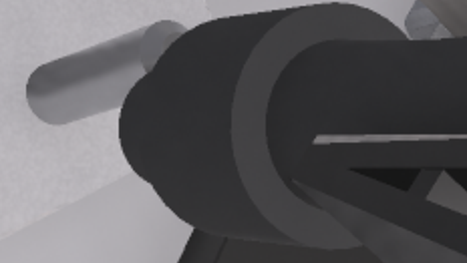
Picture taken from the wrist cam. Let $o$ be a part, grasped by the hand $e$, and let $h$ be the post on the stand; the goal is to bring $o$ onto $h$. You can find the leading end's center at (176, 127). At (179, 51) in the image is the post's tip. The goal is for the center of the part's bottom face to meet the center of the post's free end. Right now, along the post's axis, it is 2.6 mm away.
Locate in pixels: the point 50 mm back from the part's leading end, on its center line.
(415, 124)
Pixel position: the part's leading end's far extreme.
(229, 111)
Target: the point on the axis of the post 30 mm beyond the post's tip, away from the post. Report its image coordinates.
(328, 1)
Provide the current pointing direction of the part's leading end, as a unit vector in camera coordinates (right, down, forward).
[-0.60, 0.05, 0.80]
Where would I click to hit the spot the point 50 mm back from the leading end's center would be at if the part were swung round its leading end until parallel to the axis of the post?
(459, 50)
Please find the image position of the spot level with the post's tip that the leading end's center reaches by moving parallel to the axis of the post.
(164, 130)
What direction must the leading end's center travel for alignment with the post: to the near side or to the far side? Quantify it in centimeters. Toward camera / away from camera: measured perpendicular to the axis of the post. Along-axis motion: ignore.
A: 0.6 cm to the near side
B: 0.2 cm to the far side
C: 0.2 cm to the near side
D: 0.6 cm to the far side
D
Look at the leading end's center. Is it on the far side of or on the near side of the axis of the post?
near side
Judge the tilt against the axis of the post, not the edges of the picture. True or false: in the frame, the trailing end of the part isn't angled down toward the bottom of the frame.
False
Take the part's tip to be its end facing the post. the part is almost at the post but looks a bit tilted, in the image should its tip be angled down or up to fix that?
its tip should be angled down.
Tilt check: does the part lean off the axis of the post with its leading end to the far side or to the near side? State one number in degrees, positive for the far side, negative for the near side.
9
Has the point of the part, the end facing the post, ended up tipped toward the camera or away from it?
Away from it
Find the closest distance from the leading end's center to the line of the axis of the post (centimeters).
1.1 cm
